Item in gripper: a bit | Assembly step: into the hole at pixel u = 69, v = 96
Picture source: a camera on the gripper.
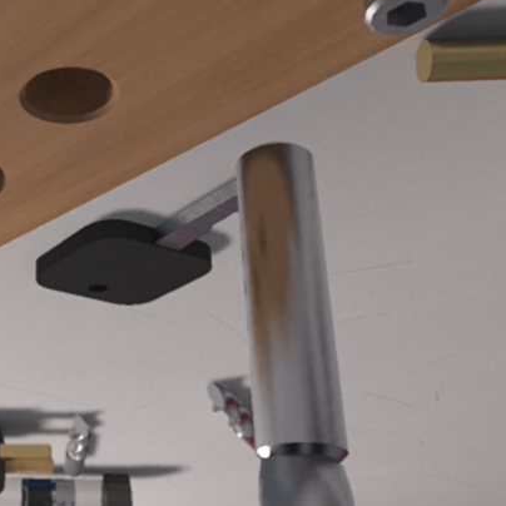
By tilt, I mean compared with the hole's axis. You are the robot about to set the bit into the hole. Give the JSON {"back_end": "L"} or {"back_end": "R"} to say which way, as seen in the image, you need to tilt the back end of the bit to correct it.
{"back_end": "R"}
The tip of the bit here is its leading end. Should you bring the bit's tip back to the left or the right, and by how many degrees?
The left, 2°
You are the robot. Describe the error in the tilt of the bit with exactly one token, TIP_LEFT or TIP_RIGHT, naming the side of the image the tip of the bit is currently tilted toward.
TIP_RIGHT
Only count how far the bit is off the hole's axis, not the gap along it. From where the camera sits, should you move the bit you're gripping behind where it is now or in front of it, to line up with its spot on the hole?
In front
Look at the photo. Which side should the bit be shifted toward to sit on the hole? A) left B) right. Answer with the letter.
A
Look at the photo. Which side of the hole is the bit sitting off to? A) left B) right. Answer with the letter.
B
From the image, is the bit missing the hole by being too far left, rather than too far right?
No
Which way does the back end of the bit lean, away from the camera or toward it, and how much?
Toward the camera, 3 degrees.
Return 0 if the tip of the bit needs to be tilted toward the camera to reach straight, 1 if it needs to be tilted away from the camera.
0
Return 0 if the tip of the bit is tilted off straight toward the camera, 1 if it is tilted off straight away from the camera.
1
